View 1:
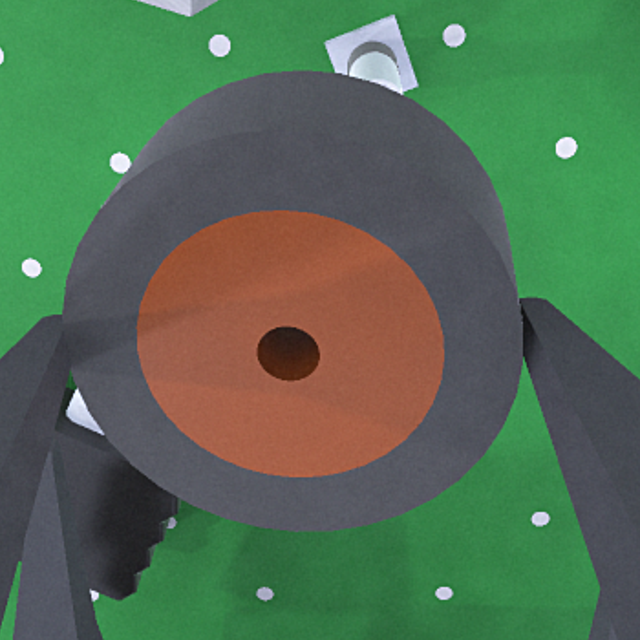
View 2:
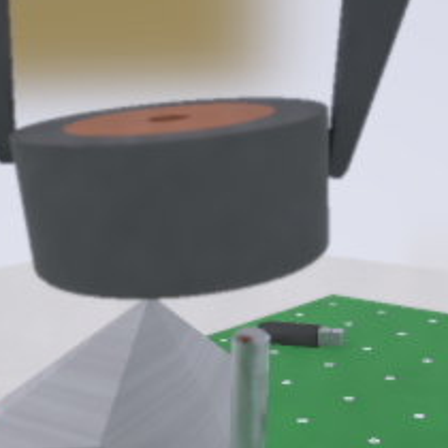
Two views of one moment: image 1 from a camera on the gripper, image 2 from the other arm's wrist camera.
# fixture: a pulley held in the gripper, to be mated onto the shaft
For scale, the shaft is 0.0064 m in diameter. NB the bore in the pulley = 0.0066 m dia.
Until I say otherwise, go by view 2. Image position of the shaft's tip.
[251, 331]

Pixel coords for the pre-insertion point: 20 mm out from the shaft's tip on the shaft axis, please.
[255, 209]

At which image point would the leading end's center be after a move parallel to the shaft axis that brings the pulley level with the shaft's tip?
[182, 324]

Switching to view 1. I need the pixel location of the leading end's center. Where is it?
[308, 266]

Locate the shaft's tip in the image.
[397, 248]

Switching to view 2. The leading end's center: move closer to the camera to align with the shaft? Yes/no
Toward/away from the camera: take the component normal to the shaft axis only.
yes

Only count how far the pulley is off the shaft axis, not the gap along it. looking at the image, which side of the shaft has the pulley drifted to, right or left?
left

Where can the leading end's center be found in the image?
[181, 254]

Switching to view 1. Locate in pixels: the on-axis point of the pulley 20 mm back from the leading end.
[289, 350]

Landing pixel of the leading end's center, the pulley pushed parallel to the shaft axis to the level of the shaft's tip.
[309, 225]

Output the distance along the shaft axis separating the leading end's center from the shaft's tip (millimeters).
12 mm

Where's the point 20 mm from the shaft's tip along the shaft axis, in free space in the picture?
[407, 323]

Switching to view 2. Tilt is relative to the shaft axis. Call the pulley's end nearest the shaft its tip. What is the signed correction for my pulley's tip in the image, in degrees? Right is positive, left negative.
-5°

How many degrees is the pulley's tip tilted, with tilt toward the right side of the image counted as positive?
5°
